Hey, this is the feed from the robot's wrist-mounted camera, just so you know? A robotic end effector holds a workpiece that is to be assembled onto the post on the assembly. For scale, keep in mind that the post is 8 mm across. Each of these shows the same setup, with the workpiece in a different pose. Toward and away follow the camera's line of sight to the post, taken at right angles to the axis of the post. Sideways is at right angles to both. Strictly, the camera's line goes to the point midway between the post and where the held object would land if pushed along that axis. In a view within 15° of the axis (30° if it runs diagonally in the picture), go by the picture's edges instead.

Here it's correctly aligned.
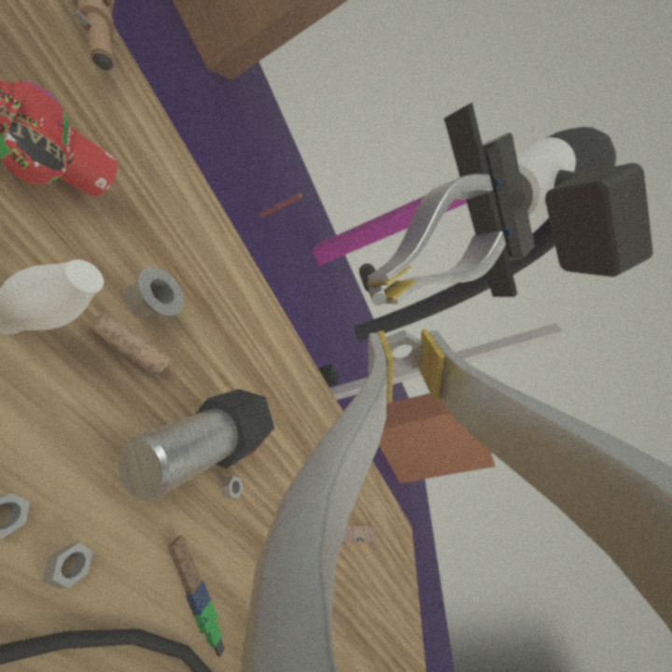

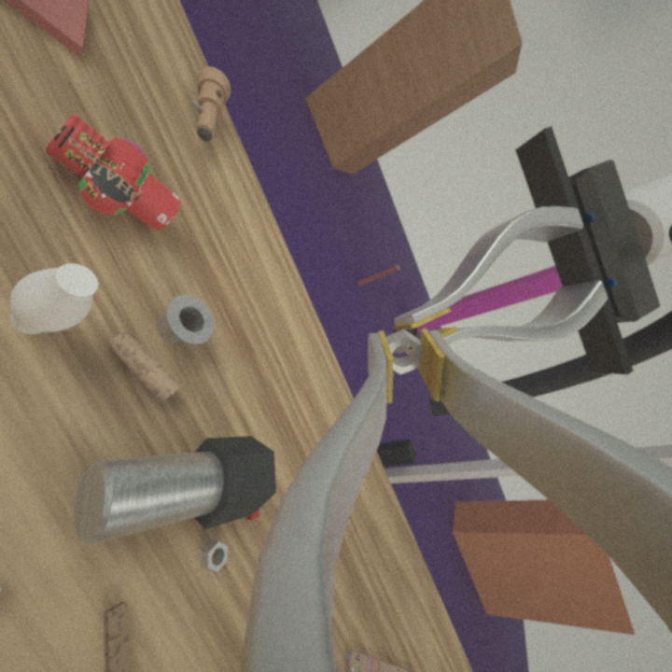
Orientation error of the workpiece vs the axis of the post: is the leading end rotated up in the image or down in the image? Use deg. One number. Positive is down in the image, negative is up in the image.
-12
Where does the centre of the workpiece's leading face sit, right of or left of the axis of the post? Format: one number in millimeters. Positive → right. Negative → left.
1.8
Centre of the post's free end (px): (399, 344)
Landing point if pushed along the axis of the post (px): (403, 339)
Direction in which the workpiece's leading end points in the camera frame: [-0.01, -0.42, 0.91]

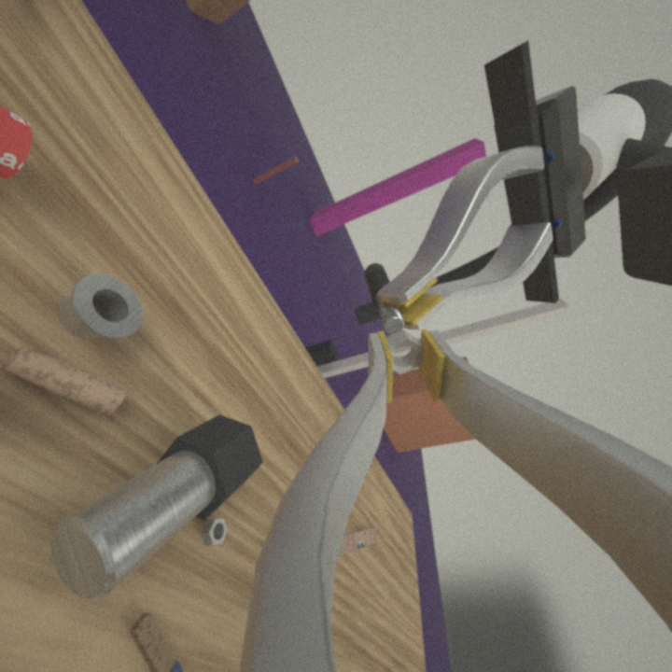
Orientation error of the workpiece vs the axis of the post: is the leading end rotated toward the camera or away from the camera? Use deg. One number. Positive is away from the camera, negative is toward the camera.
0
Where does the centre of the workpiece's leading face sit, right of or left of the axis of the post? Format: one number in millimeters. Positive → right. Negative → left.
-0.9
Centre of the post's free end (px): (394, 326)
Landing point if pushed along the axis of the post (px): (394, 331)
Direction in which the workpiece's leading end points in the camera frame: [-0.06, -0.48, 0.87]

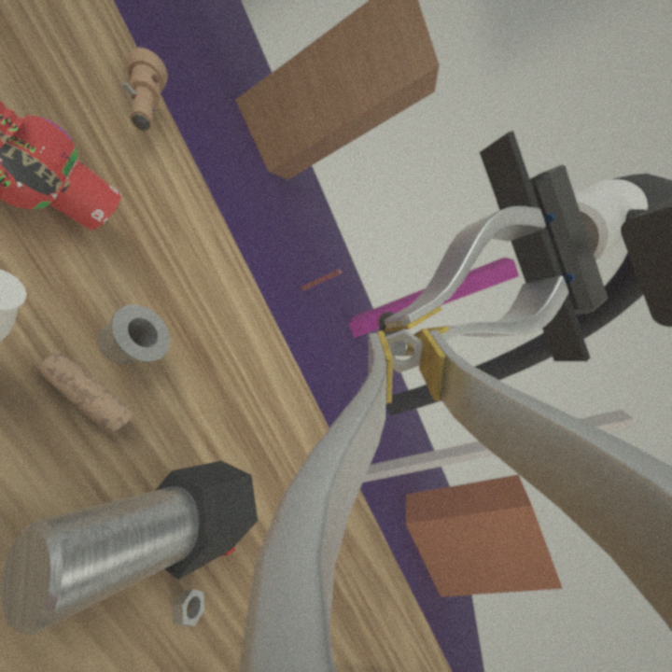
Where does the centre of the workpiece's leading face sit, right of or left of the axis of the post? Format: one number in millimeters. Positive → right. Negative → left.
1.4
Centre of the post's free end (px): (397, 346)
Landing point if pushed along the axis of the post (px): (400, 344)
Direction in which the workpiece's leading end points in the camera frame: [0.23, -0.20, 0.95]

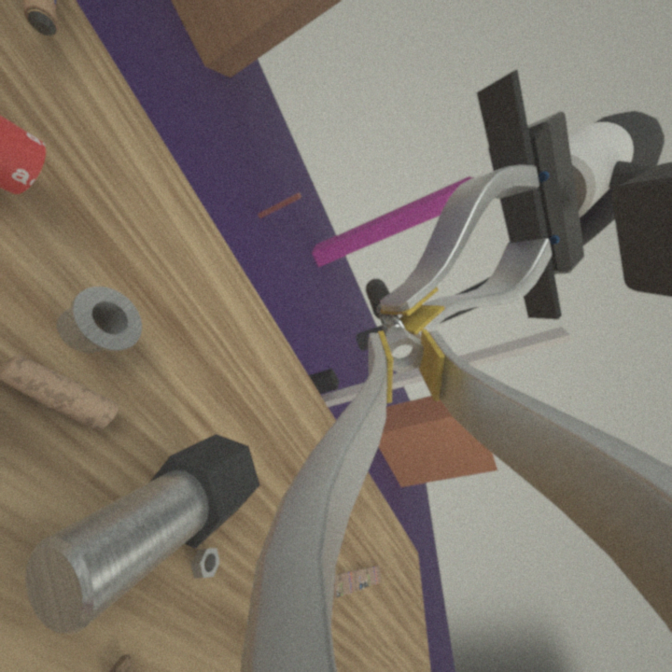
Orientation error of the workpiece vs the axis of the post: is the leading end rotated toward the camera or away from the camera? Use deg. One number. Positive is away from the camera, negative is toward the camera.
0
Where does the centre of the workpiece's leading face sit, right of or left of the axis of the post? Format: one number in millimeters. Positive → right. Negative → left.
-0.6
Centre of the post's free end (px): (396, 334)
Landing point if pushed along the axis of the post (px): (396, 338)
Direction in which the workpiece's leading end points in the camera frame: [-0.01, -0.42, 0.91]

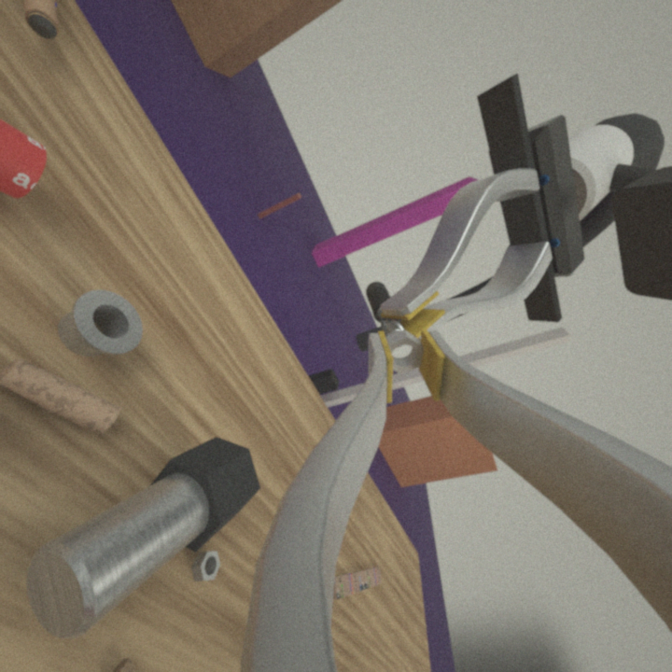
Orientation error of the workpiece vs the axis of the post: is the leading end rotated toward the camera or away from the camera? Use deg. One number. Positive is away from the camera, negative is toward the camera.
0
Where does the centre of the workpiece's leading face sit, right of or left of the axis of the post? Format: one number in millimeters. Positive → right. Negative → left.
-0.1
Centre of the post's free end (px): (397, 338)
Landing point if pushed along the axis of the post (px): (396, 339)
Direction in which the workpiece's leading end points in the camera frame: [-0.01, -0.42, 0.91]

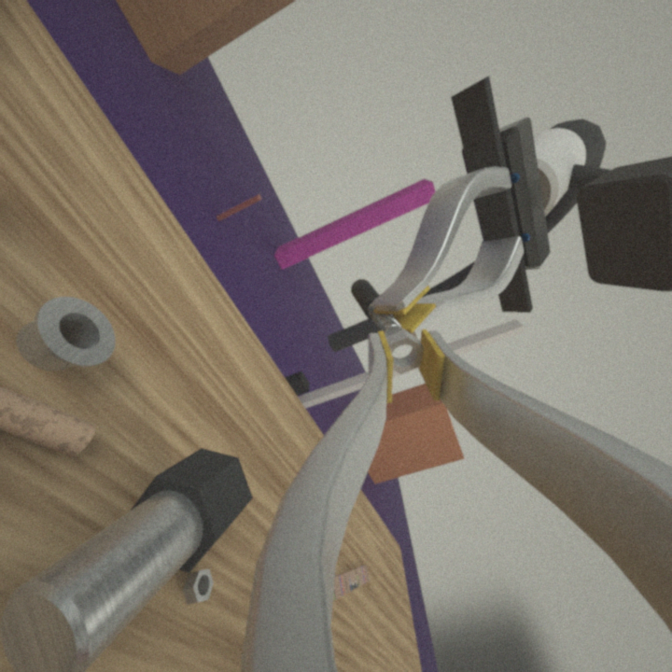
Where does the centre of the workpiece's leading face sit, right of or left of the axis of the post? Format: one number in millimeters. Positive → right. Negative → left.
-1.1
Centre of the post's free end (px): (394, 333)
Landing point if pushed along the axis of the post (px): (393, 337)
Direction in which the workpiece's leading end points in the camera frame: [-0.01, -0.42, 0.91]

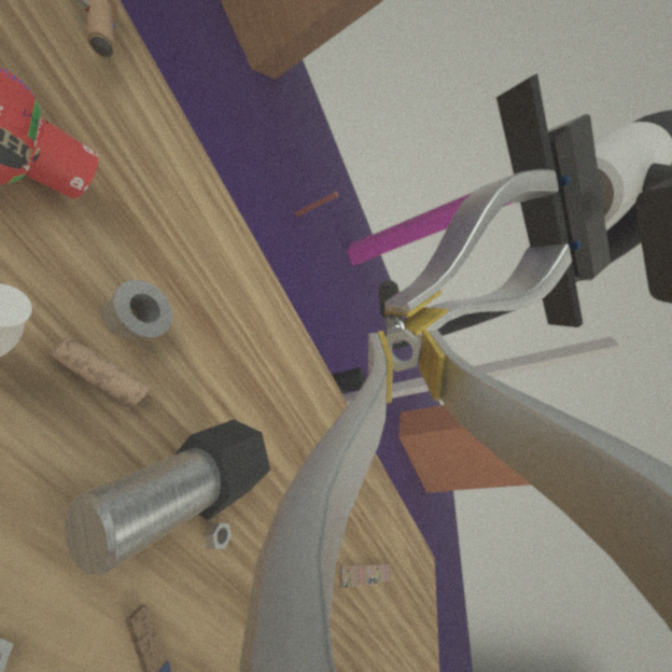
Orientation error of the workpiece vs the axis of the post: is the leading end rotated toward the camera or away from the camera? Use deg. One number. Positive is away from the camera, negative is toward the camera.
21
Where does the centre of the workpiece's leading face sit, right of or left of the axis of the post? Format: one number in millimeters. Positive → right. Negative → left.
1.7
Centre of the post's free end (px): (396, 334)
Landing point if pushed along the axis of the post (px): (400, 334)
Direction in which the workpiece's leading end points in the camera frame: [0.38, -0.10, 0.92]
